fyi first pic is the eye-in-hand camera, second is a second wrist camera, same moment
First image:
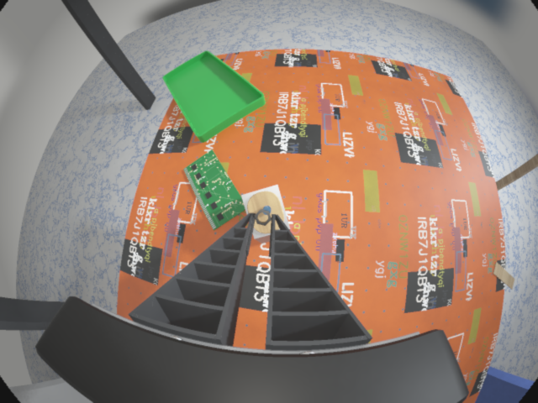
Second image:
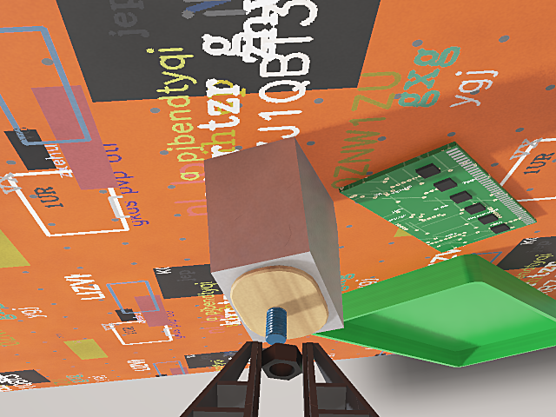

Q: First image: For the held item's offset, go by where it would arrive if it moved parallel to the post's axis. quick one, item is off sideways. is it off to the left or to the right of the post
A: to the left
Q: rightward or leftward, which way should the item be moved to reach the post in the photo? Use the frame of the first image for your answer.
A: rightward
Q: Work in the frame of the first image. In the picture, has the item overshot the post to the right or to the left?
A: It has overshot to the left.
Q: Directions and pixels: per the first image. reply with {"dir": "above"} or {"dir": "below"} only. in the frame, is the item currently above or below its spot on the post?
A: {"dir": "below"}
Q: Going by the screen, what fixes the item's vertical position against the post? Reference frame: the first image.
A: Bring it higher
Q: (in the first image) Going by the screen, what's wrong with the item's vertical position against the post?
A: It's low
